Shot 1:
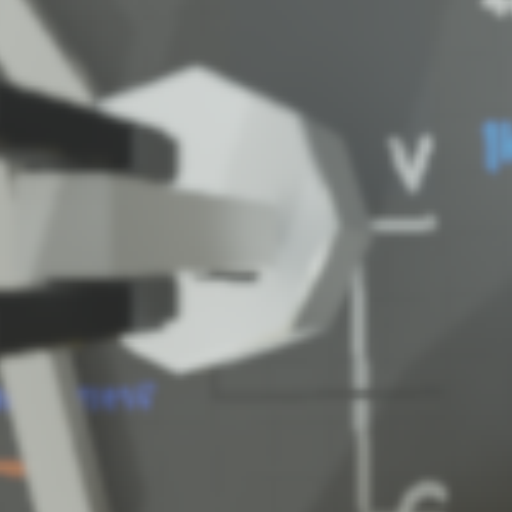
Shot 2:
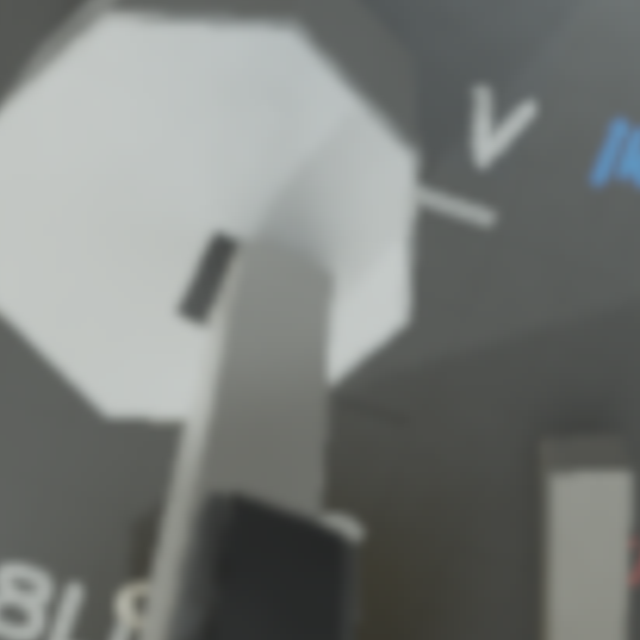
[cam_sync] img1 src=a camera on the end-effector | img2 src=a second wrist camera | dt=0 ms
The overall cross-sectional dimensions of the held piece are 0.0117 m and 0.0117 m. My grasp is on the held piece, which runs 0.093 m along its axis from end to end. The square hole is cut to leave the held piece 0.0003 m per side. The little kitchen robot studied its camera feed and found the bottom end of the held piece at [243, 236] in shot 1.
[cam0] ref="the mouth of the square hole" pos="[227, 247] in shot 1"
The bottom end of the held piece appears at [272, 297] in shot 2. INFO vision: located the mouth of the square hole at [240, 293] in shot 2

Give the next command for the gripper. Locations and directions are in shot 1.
Turn the held piece 3 degrees clockwise, as seen from its back end. Shift the held piece 3.5 mm to the left and 2.0 mm toward the bottom of the picture. Then push it straight in.
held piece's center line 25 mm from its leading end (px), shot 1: [207, 234]
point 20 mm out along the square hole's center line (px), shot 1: [197, 245]
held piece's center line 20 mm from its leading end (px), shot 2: [261, 373]
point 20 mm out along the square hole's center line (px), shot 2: [225, 364]
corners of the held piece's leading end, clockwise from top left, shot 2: [243, 237], [337, 272], [300, 356], [207, 322]
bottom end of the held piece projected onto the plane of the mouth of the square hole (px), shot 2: [273, 289]
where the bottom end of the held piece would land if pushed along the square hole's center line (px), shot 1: [246, 236]

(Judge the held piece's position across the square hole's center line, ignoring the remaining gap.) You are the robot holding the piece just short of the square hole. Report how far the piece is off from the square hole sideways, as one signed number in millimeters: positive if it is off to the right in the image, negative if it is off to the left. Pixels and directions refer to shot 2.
+3.8 mm

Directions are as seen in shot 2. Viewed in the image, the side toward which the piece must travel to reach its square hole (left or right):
Left
